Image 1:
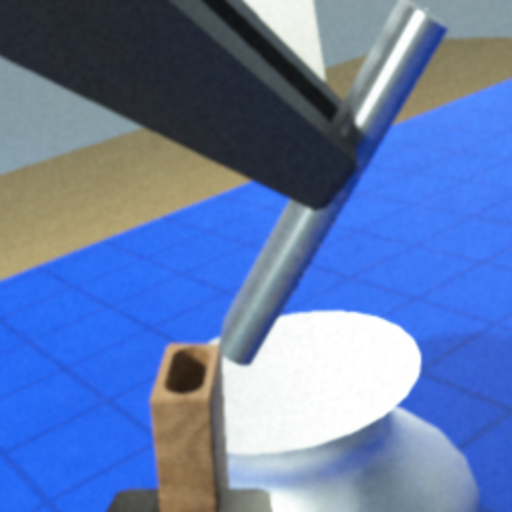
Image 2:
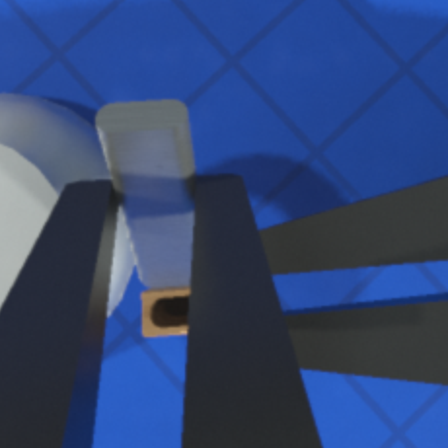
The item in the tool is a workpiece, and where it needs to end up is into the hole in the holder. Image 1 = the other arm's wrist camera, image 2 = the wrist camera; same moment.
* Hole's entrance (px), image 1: (187, 369)
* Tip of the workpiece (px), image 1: (238, 340)
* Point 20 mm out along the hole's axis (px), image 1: (178, 238)
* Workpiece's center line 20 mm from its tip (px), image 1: (304, 223)
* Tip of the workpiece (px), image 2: (174, 272)
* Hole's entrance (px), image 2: (184, 310)
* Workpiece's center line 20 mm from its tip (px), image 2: (163, 219)
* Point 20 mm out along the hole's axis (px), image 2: (172, 321)
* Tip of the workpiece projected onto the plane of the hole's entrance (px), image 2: (177, 271)
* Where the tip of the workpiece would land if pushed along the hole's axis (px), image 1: (239, 365)

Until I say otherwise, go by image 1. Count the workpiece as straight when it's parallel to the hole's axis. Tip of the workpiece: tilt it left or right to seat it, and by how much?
Right by 28°

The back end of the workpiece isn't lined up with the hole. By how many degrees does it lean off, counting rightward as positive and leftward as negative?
+28°

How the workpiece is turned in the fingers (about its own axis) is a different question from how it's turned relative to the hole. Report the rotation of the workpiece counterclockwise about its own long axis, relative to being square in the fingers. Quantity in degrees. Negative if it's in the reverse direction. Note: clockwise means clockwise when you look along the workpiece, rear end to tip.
1

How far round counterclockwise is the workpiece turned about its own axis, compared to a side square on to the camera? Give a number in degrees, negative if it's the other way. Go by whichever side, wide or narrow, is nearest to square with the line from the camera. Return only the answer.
10

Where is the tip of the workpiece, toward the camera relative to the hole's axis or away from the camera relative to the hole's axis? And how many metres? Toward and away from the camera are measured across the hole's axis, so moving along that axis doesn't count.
Away, 0.0002 m

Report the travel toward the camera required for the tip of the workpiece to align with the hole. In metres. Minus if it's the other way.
0.0002

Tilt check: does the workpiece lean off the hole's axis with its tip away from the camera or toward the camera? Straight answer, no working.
Away

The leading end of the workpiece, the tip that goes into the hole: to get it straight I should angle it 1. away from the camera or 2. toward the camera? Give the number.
2
